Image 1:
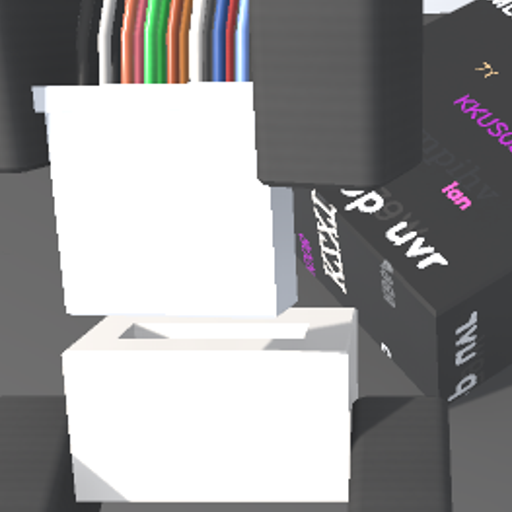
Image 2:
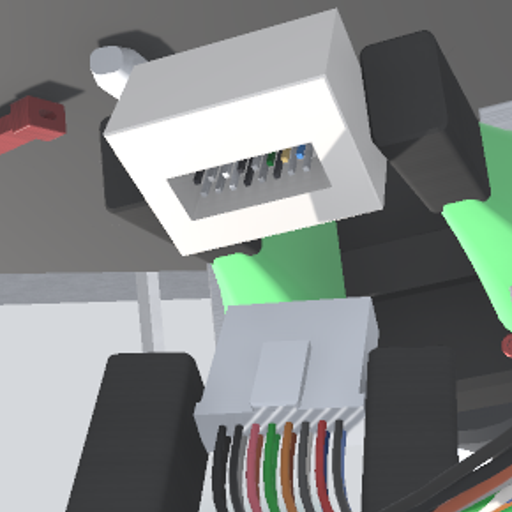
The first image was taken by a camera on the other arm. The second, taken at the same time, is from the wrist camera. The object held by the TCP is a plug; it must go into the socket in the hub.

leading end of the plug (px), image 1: (184, 309)
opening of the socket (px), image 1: (216, 330)
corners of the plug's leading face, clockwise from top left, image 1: (66, 315), (100, 301), (297, 304), (276, 319)
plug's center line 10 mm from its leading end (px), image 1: (175, 195)
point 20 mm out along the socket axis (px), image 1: (206, 139)
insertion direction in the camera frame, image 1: [0.00, 0.96, 0.29]
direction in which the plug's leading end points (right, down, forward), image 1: [0.02, 0.96, 0.27]
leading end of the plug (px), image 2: (304, 317)
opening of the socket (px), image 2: (249, 183)
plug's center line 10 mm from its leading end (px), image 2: (293, 372)
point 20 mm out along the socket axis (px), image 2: (222, 293)
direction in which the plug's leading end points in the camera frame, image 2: [0.03, -0.71, 0.71]
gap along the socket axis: 6 mm
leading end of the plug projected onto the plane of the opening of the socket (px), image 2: (309, 284)
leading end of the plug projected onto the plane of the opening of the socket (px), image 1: (188, 378)

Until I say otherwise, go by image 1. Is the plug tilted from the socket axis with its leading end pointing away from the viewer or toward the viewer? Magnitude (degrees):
1° toward

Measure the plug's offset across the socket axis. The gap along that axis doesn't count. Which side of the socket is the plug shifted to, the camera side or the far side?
The camera side, 18 mm.

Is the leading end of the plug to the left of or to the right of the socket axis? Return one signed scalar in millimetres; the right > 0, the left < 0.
-3

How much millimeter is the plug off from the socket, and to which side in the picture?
3 mm to the left

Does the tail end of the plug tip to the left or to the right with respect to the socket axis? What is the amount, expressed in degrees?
1° left

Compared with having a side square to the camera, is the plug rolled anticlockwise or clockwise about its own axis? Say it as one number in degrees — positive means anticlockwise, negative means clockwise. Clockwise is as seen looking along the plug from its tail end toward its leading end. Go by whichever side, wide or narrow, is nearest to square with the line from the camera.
-22

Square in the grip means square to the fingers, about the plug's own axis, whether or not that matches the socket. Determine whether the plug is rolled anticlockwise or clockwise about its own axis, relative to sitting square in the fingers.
anticlockwise

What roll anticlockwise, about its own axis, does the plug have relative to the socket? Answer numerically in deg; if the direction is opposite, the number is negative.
-10

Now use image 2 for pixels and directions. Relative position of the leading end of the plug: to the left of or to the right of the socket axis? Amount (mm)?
10 mm right
